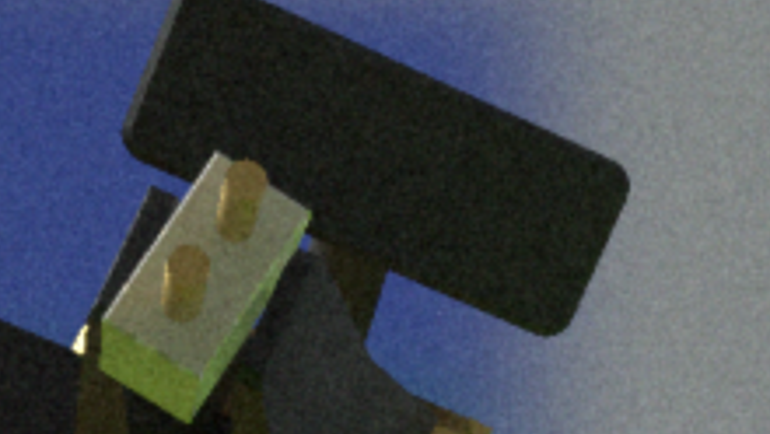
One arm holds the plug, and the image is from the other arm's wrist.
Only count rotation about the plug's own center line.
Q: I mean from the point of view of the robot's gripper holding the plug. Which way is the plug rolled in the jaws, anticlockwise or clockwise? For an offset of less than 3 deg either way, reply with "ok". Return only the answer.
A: anticlockwise
